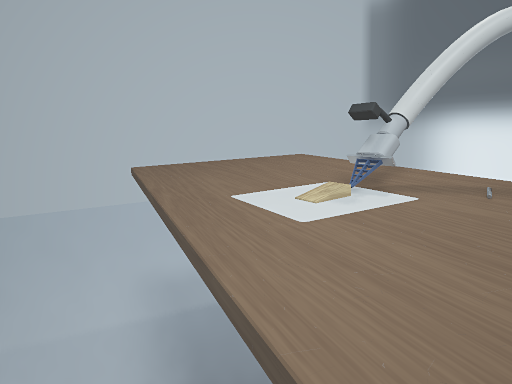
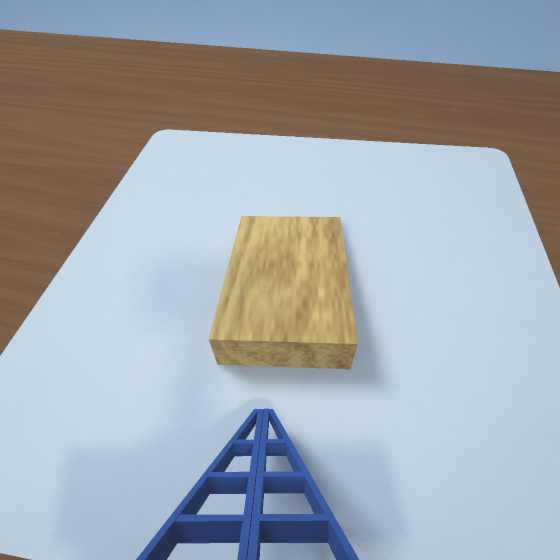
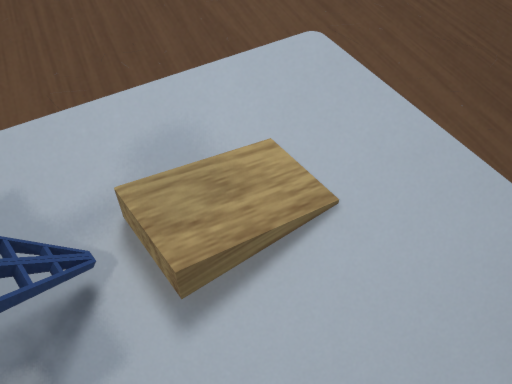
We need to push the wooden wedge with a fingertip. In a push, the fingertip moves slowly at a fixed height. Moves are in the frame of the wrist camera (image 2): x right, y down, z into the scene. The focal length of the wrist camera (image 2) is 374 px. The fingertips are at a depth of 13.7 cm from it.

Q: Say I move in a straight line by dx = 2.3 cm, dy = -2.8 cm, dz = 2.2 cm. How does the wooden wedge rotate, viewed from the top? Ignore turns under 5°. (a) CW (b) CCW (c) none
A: b
